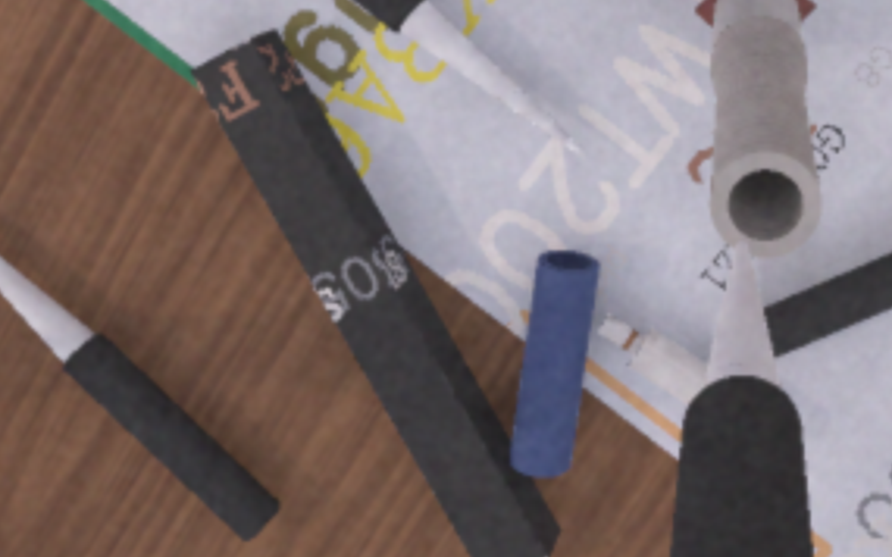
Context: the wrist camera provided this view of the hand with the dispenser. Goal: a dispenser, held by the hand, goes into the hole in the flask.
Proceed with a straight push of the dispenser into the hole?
No. Swing the dispenser's tail end 3° away from the camera, pivoting on its tip. Move the dispenser 3.3 mm right and 4.2 mm towards the camera. Then slide it straight in.
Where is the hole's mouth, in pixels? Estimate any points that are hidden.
(765, 205)
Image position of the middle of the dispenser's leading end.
(742, 247)
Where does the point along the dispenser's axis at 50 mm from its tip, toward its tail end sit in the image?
(741, 429)
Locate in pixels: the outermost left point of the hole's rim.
(727, 206)
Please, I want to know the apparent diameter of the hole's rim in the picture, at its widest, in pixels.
76 px
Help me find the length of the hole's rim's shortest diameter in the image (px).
71 px
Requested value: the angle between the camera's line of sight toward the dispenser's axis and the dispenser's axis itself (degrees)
20°
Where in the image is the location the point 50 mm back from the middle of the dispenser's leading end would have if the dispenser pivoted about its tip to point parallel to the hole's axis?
(742, 455)
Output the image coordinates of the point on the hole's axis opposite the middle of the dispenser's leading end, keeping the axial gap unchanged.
(766, 217)
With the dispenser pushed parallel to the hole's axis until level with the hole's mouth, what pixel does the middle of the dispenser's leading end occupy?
(742, 235)
